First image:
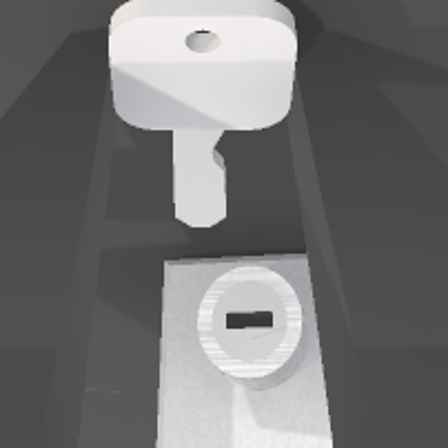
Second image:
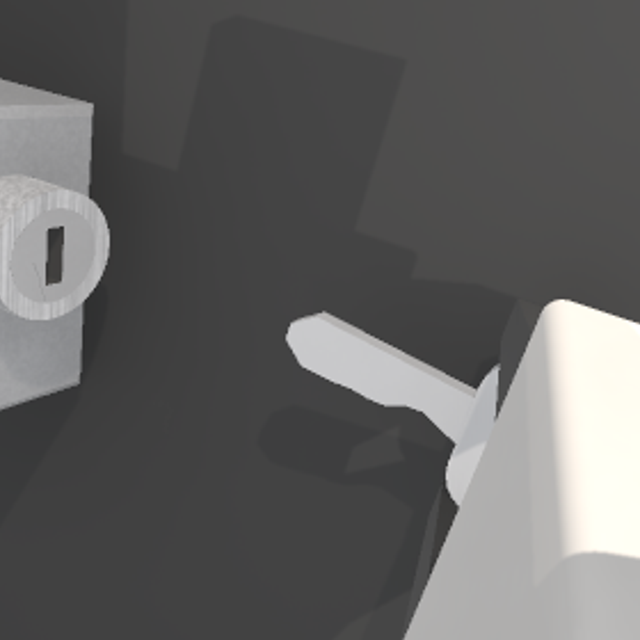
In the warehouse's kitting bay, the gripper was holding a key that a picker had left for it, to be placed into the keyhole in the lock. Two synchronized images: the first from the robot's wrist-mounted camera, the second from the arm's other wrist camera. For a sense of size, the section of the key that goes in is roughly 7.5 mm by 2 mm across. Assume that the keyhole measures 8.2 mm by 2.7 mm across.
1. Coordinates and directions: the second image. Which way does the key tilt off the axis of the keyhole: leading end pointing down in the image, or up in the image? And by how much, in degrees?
up, 7 degrees

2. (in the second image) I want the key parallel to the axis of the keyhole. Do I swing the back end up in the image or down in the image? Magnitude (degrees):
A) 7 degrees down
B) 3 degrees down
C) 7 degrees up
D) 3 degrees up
C

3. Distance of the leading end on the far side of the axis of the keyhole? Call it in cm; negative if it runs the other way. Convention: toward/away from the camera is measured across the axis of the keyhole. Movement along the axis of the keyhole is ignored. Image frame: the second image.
0.3

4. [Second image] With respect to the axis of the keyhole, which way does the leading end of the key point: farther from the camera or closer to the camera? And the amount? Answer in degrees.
closer, 14 degrees

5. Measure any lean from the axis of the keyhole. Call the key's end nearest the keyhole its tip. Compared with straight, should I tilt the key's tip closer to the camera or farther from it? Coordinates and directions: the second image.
Farther from the camera.

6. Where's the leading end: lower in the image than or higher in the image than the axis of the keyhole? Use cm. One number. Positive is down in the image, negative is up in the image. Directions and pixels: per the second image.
-0.2

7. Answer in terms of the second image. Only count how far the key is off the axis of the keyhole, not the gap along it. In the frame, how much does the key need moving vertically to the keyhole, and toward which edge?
2 mm, toward the bottom edge
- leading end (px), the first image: [201, 221]
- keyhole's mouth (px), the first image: [249, 320]
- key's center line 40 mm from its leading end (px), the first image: [202, 44]
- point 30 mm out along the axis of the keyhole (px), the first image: [213, 265]
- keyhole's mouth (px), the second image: [54, 255]
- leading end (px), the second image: [292, 329]
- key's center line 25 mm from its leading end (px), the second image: [468, 420]
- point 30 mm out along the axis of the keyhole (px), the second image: [220, 316]
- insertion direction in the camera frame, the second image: [-0.88, -0.25, 0.40]
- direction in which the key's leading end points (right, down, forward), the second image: [-0.89, -0.43, 0.18]
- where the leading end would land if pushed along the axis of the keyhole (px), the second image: [76, 251]
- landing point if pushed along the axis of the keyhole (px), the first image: [249, 298]

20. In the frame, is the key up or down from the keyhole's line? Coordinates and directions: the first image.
It's up from the line in the frame.

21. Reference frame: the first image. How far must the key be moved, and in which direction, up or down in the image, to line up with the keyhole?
4 mm down

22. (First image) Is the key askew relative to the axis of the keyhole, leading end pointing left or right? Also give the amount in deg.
left, 13 degrees

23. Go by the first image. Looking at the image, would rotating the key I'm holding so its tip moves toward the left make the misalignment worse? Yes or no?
Yes
